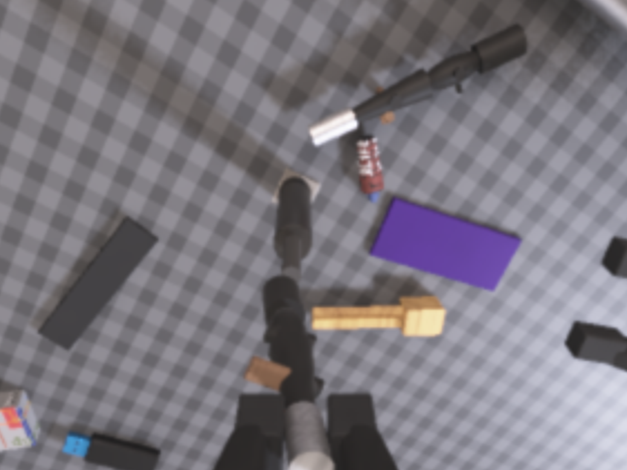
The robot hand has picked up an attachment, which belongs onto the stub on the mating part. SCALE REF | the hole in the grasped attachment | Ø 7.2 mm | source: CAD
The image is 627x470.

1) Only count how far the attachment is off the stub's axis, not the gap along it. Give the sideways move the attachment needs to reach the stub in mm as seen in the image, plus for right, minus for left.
+2.9 mm

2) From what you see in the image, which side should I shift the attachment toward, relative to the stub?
The right

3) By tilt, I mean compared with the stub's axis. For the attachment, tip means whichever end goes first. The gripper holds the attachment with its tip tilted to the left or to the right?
The tip is tilted to the left.
